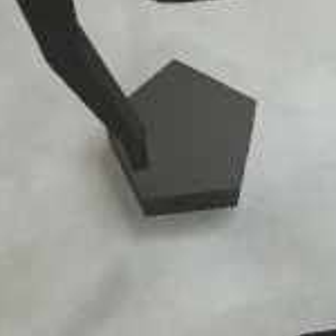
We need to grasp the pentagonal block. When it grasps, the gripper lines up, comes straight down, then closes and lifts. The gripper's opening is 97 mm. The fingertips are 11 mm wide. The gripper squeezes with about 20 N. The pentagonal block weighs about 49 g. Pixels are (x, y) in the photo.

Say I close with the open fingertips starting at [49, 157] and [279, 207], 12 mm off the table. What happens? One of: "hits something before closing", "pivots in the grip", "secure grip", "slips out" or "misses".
secure grip
